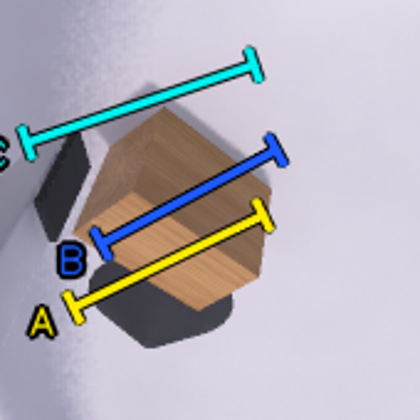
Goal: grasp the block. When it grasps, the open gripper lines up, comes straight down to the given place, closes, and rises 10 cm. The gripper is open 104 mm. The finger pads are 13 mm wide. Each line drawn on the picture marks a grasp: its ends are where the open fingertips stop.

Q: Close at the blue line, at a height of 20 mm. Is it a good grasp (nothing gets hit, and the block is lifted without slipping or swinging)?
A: Yes
